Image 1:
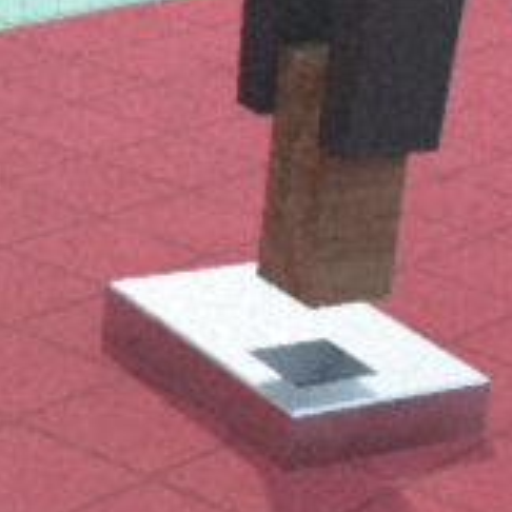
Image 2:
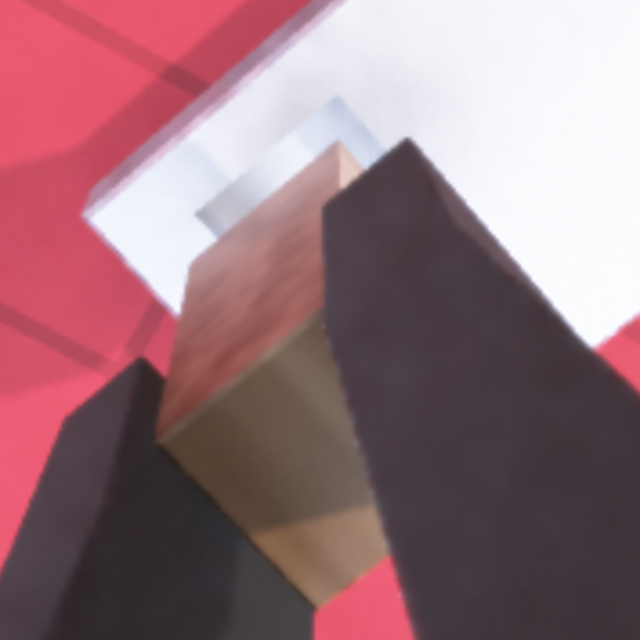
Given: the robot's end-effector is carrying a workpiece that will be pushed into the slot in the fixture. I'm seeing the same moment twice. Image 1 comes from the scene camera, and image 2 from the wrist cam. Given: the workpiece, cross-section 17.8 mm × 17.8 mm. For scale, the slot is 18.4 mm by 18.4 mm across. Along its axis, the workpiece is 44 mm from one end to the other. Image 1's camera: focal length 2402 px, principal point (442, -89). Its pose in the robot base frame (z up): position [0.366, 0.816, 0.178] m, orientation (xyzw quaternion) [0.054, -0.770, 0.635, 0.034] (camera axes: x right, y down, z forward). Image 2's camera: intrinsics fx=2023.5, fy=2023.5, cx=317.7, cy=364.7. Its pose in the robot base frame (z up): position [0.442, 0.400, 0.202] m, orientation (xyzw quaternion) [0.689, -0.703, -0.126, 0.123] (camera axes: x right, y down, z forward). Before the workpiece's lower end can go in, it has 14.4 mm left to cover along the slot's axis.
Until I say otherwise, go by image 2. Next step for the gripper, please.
It's lined up and straight, so push it straight in.
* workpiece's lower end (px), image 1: (322, 288)
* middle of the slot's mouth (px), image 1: (312, 362)
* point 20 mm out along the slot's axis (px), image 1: (324, 258)
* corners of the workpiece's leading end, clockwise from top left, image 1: (259, 278), (334, 267), (386, 298), (310, 310)
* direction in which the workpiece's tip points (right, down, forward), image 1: [-0.12, 0.97, 0.19]
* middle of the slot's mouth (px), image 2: (326, 224)
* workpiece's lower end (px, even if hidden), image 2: (326, 271)
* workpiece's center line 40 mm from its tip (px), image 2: (329, 435)
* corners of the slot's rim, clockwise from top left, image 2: (193, 213), (337, 93), (458, 234), (315, 348)
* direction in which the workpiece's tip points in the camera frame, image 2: [0.00, -0.34, 0.94]
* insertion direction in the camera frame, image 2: [0.00, -0.35, 0.94]
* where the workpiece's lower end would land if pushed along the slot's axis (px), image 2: (326, 226)
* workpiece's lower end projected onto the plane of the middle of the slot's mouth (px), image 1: (314, 362)
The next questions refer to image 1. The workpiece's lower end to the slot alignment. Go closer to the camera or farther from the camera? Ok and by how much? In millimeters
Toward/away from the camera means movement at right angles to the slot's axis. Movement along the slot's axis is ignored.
0.0 mm
